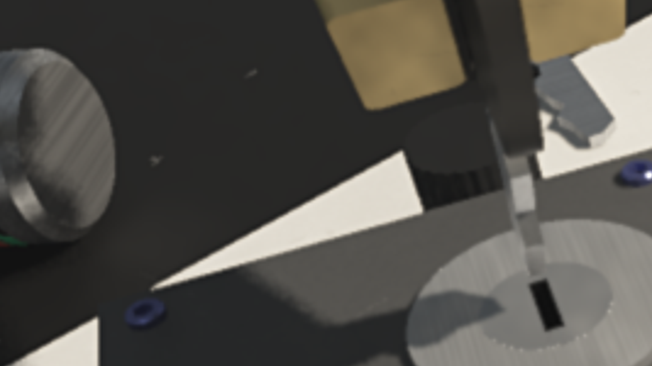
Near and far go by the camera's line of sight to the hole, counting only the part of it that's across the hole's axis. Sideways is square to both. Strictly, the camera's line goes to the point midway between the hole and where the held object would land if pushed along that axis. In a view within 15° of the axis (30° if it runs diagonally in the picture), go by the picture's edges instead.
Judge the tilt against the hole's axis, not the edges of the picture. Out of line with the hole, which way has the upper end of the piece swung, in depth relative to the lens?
Toward the lens
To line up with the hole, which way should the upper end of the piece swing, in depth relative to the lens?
Away from the lens
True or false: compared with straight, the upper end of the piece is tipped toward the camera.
True
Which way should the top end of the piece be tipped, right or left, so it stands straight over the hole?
It should be tipped left.
